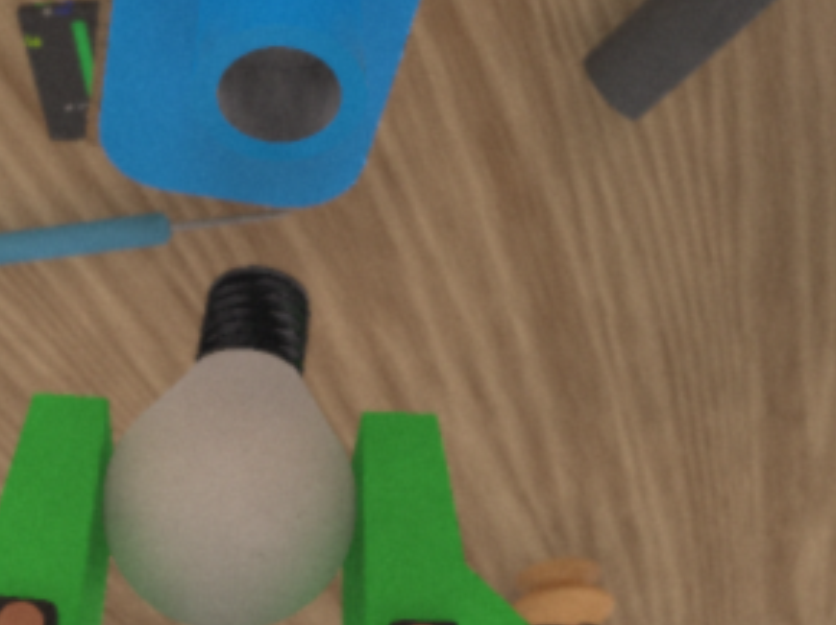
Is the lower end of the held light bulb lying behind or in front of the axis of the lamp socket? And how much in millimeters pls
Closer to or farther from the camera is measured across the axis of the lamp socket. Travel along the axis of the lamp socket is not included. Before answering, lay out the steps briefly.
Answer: Leading end at (259, 297), lamp socket at (279, 96)
Gap along the axis ≈ 6.2 mm
Pushed straight in, it lands at (260, 262)
Its miss has a component of 166.3 px away from the viewer
Scale that way ≈ 5.73 px/mm
Offset = 166.3 / 5.73 = 29.0 mm
Answer: 29.0 mm behind

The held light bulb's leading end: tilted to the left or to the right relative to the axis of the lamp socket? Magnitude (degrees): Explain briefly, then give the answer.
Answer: Leading end at (259, 297)
30 mm back along its center line: (230, 495)
If it were straight, that would be at (250, 496)
The difference has a component of 20.2 px to the left
At about 8.71 px/mm, that's 20.2 / 8.71 = 2.3 mm
Its back end leans asin(2.3 / 30) = 4° that way, so its leading end points to the right
Answer: 4 degrees right

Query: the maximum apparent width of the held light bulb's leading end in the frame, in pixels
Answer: 102

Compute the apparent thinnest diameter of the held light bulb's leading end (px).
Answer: 65

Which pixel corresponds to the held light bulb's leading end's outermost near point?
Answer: (260, 263)

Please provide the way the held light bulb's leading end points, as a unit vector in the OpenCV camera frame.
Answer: [0.16, -0.72, 0.67]

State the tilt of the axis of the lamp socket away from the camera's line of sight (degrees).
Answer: 40

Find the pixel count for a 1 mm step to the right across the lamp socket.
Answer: 8.6
